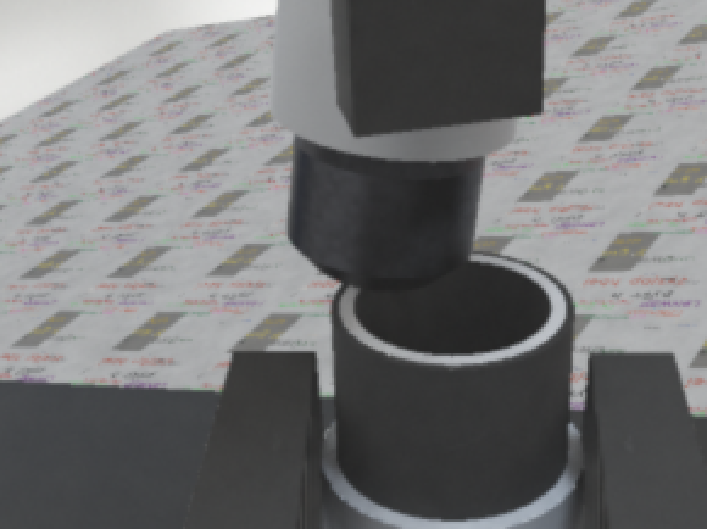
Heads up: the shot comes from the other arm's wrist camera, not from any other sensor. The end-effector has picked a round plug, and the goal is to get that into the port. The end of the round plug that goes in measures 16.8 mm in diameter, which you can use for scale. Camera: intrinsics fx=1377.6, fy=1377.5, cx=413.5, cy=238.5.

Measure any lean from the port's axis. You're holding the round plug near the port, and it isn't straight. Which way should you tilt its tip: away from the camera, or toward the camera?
away

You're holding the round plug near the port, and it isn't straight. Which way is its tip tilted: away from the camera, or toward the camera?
toward

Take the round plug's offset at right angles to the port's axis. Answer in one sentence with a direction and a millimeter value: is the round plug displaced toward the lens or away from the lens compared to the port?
It is displaced 6 mm away from the lens.

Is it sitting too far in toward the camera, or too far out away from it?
Too far out away from it

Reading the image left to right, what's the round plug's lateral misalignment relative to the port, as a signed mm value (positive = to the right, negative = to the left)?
-7 mm

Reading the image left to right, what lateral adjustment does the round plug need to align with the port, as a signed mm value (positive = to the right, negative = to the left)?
+7 mm

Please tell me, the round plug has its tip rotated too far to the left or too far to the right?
Too far to the left.
